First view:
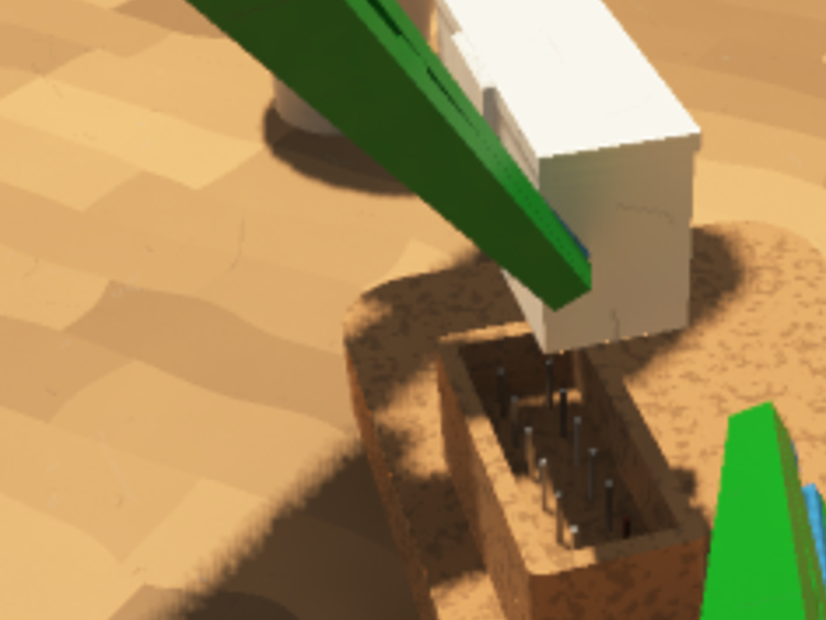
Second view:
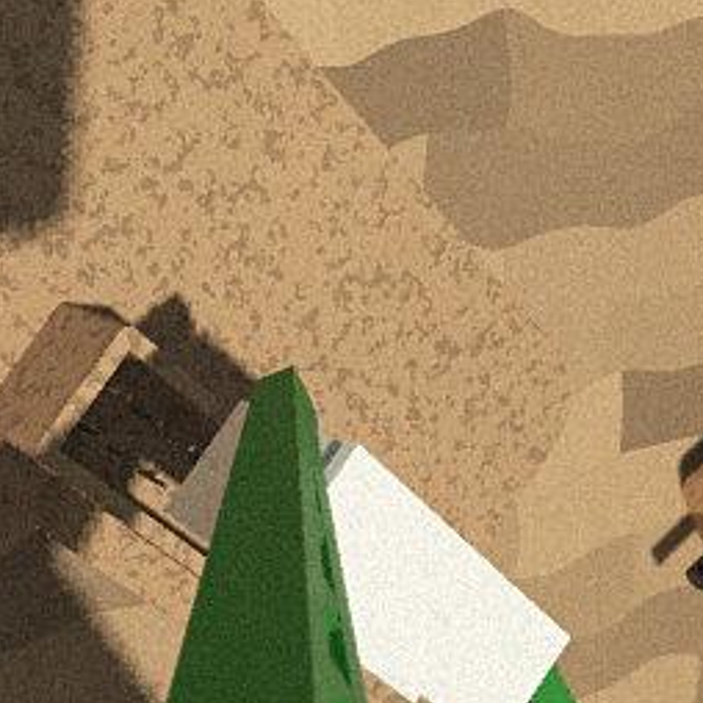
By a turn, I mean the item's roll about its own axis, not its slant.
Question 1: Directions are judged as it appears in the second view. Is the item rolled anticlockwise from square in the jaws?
Yes
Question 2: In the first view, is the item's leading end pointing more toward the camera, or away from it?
Away
